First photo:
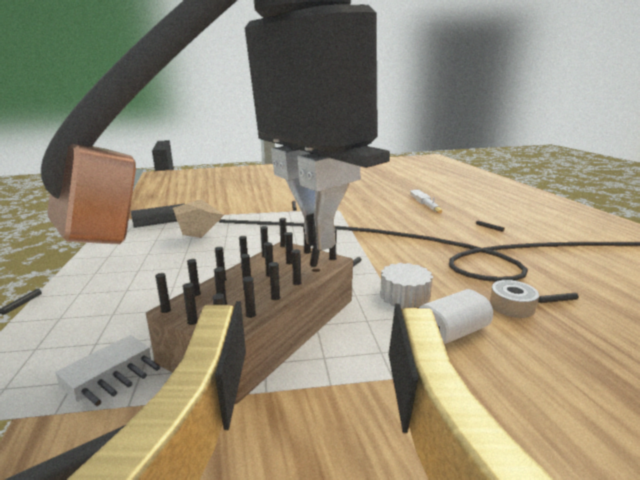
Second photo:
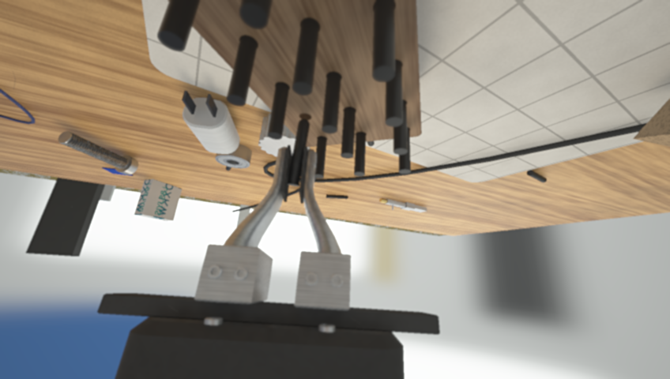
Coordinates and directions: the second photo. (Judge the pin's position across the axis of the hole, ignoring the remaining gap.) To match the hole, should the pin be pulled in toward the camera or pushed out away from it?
Pushed out

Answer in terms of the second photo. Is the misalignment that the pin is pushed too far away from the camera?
No

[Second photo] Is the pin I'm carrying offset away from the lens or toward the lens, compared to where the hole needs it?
It's offset toward the lens.

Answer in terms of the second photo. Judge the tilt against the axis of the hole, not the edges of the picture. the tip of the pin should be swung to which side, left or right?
left

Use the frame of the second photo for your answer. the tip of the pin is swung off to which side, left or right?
right

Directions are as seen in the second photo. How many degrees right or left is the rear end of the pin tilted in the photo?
3.4° left.

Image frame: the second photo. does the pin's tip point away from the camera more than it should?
no

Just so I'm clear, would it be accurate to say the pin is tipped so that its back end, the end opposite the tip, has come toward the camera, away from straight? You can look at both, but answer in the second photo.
No

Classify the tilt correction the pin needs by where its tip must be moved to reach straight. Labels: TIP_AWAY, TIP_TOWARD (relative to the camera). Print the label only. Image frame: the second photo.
TIP_AWAY
